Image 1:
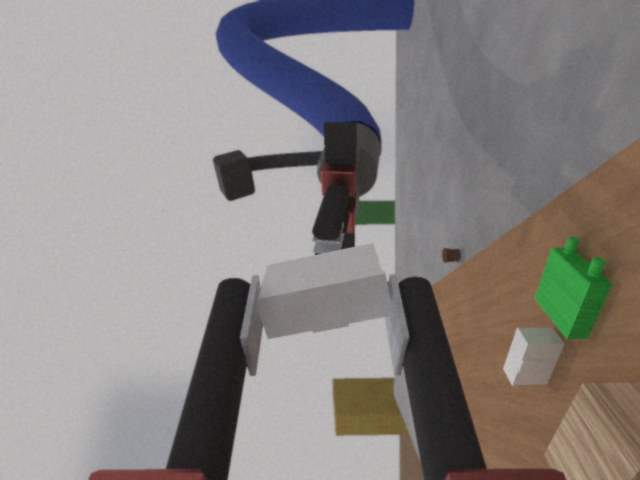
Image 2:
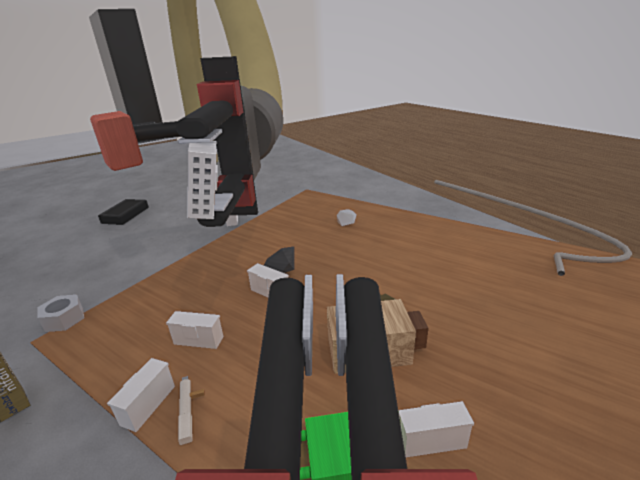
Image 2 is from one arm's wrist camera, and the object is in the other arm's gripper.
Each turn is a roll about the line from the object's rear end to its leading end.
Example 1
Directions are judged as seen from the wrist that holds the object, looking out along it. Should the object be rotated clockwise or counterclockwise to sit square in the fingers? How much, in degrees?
Clockwise, 13°

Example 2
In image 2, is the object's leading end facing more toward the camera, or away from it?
Toward

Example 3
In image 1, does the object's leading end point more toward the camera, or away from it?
Away
